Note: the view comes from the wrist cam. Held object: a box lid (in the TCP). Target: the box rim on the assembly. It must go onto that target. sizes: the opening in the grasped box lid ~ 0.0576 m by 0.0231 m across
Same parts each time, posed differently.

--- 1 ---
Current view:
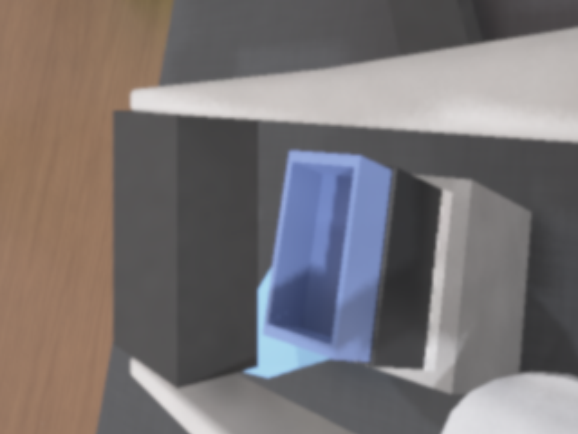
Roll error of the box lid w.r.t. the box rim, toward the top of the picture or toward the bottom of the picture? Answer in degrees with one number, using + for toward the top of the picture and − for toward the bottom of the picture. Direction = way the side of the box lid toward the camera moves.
-2.5
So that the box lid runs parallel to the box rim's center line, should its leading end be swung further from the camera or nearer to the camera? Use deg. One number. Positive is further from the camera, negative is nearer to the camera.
10.9
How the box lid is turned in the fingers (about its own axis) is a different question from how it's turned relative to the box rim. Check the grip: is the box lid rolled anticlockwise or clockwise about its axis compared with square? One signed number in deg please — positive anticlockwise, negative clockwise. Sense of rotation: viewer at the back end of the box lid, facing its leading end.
0.0
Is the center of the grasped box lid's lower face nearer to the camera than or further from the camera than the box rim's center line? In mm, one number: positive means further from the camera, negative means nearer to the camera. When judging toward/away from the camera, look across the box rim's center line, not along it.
2.6
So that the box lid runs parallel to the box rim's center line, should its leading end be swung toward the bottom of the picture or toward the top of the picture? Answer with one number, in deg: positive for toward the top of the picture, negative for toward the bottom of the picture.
-16.6

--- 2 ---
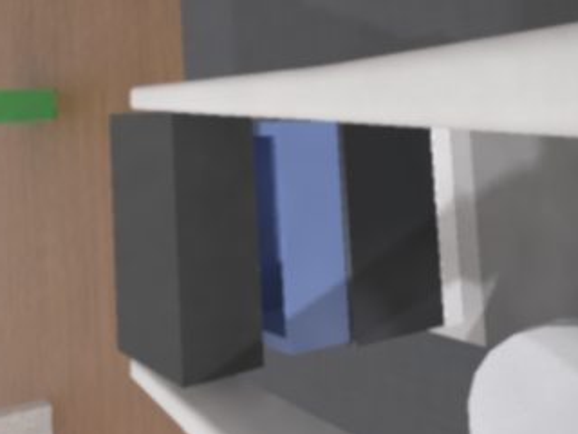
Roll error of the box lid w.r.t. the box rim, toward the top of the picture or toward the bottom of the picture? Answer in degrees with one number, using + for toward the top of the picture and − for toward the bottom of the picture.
-0.6
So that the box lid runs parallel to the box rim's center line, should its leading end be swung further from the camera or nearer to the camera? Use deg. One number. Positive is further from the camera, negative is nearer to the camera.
-1.2
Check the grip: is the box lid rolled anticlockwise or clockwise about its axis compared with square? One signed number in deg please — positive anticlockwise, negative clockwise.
3.8
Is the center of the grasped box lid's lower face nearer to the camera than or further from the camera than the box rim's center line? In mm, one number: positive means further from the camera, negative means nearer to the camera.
2.2
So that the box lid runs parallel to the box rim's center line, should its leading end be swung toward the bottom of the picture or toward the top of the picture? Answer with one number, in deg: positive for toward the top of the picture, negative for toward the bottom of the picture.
-0.7

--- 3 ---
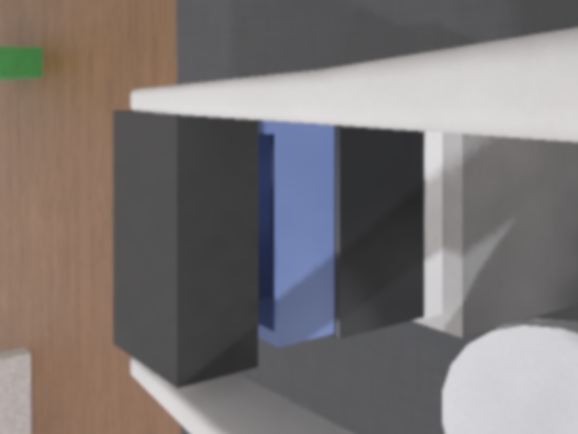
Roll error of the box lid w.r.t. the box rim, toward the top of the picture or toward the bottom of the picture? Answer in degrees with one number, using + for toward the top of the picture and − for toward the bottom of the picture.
0.0
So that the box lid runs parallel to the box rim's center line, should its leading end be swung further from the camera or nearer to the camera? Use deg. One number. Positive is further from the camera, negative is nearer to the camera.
0.0
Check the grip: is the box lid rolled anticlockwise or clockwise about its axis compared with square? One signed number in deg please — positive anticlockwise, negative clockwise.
0.0
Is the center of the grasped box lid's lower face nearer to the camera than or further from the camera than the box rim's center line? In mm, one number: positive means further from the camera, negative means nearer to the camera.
0.0
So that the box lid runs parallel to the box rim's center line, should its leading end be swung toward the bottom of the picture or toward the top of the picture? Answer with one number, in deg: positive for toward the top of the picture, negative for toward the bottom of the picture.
0.0

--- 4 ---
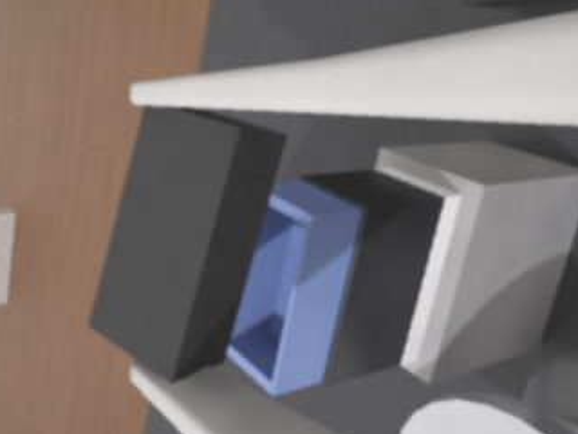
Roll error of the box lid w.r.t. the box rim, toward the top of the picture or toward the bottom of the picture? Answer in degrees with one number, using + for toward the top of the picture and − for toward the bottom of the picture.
2.1
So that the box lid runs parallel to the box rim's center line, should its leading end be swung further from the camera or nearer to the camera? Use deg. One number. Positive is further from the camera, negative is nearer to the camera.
-19.5
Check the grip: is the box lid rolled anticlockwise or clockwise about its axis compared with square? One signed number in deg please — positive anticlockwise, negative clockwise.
-13.0
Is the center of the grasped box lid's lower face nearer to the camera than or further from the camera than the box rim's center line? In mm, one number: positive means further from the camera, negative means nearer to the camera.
-13.2

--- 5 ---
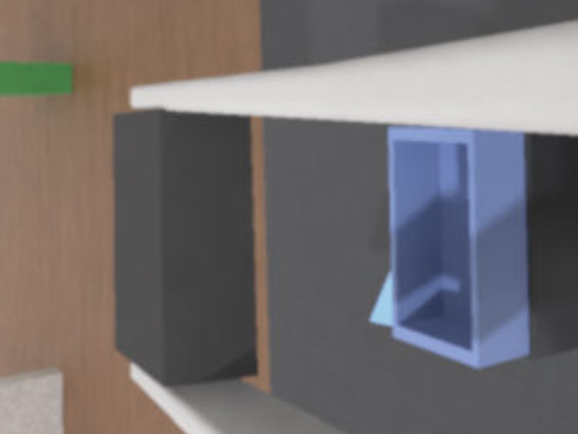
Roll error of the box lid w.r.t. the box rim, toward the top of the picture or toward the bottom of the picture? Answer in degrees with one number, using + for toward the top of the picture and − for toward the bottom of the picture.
3.2
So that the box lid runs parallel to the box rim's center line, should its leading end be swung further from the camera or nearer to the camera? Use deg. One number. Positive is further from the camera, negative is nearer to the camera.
6.0
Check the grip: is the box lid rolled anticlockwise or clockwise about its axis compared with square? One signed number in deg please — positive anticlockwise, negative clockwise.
4.8
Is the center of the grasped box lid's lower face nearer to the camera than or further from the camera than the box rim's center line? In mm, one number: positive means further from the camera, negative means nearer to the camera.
20.5
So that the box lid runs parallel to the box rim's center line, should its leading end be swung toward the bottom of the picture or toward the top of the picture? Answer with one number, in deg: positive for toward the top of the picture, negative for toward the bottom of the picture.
3.2

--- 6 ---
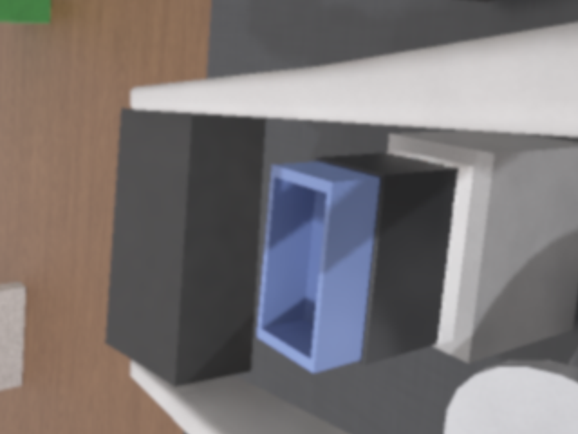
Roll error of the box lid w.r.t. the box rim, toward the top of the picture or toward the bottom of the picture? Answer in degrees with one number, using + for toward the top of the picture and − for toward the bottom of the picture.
6.4
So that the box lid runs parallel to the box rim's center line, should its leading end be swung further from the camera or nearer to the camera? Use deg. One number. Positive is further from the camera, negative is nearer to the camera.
-5.0
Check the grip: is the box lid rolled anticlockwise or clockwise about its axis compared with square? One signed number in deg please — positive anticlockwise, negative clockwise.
-0.2
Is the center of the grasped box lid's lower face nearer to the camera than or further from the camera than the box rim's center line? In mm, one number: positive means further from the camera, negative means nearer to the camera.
-14.2
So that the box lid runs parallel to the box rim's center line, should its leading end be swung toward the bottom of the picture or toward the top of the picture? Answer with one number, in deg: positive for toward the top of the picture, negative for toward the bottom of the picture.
3.2

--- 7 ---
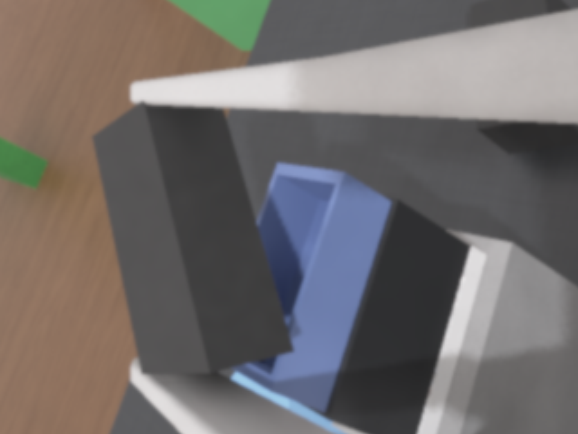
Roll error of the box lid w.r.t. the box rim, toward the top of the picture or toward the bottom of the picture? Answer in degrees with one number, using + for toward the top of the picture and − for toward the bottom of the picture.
23.1
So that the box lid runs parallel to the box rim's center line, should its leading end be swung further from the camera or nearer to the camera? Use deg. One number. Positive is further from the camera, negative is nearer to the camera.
-4.2
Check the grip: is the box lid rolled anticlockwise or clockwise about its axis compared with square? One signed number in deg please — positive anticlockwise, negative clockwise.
23.1
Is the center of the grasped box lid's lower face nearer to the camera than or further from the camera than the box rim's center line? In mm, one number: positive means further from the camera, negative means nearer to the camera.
5.3
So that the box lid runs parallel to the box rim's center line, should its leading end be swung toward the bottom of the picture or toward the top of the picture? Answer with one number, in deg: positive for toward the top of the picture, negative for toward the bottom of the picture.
-26.3

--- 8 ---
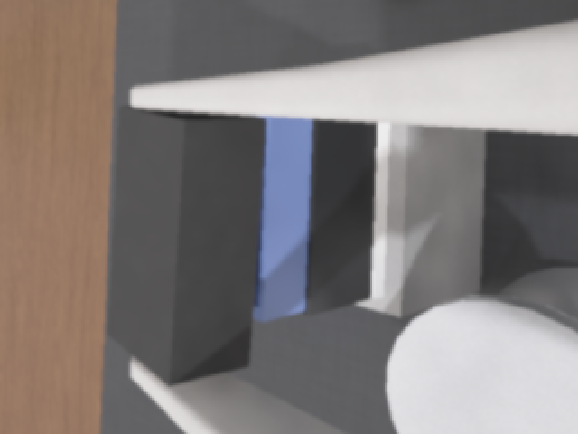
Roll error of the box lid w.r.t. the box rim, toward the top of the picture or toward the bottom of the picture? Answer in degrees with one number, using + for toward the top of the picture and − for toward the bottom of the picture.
-5.3
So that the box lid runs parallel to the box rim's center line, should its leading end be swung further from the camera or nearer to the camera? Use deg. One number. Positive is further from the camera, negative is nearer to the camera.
10.7
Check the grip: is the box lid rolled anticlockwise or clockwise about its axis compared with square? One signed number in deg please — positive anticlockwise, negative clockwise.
-5.3
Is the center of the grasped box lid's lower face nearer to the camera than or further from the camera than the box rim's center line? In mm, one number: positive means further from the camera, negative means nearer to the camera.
-6.8
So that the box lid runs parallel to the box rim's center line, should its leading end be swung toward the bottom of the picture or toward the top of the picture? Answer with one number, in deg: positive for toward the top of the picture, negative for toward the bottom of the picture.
-1.0
